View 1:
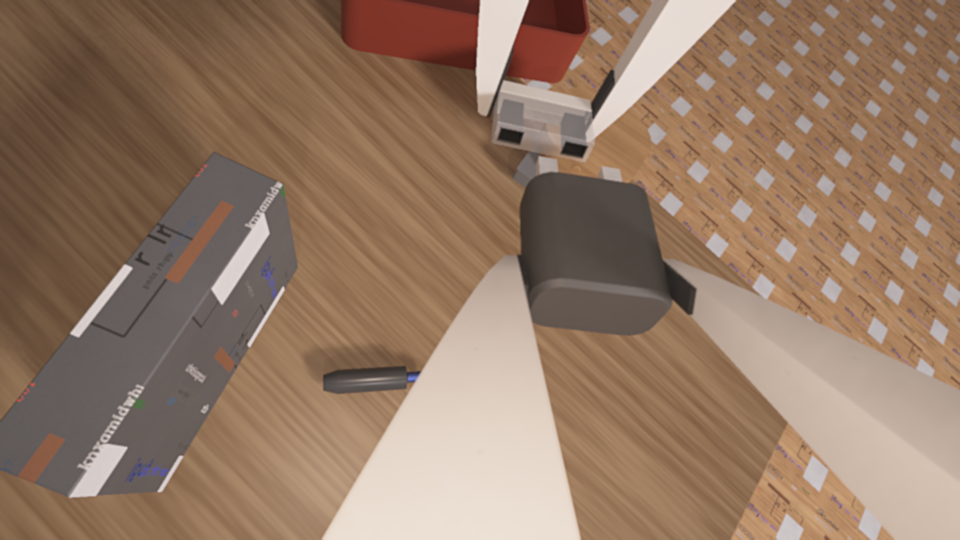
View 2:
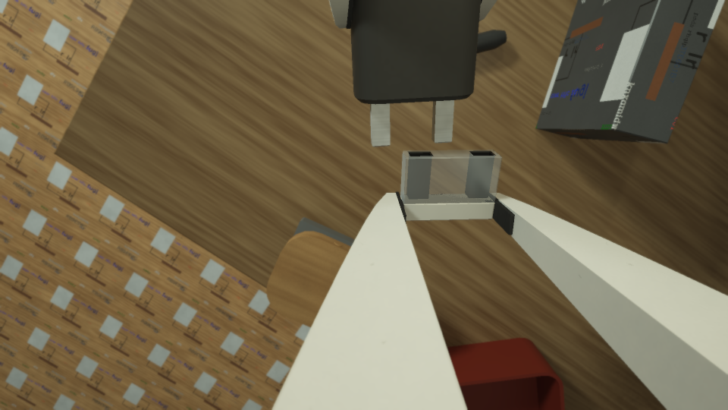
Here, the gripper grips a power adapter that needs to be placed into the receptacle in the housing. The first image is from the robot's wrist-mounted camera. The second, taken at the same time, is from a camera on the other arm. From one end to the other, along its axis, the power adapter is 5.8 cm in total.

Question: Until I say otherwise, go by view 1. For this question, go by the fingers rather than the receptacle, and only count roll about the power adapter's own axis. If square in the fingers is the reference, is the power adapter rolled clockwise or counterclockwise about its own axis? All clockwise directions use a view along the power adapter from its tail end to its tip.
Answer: Clockwise
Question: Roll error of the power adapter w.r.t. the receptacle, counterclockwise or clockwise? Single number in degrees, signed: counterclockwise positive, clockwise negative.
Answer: 1
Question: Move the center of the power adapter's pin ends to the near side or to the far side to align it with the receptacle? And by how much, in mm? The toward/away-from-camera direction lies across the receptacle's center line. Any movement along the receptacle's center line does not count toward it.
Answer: Near side, 8.8 mm
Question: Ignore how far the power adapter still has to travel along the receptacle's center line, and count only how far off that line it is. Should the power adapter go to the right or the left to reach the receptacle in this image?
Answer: The left
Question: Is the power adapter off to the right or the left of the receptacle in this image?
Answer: The right
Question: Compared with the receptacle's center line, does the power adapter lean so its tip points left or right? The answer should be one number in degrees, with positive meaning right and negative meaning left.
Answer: -2
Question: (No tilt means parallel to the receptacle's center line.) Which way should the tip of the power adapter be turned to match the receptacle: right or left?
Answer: Right
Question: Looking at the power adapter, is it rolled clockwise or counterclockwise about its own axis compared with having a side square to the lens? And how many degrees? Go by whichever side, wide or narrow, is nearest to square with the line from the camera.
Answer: Clockwise, 24°
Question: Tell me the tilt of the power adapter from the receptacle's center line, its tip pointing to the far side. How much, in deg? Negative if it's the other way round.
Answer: -1
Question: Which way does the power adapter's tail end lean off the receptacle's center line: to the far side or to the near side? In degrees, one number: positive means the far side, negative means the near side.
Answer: 1
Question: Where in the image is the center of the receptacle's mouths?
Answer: [542, 143]
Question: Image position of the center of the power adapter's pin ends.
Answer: [577, 166]
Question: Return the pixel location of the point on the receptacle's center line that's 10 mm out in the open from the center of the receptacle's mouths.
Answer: [542, 163]
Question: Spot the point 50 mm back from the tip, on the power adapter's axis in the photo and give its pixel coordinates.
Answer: [593, 287]
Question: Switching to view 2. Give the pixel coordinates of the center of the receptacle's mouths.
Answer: [451, 153]
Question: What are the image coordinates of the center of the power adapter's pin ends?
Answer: [411, 143]
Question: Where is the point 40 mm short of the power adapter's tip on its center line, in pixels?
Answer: [412, 18]
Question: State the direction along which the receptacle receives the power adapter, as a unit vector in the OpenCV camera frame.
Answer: [-0.01, 0.91, 0.41]
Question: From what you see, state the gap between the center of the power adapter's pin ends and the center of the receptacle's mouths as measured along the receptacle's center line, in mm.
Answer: 2.5 mm
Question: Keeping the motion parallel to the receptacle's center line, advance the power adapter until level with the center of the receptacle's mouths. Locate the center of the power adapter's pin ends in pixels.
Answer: [410, 150]
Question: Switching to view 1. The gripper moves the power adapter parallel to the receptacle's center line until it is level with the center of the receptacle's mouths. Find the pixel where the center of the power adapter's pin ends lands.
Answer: [577, 161]
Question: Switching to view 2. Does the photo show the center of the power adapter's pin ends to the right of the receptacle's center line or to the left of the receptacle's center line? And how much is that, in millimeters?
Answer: Left, 14.3 mm
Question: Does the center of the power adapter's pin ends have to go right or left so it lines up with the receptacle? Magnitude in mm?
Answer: Right, 14.3 mm
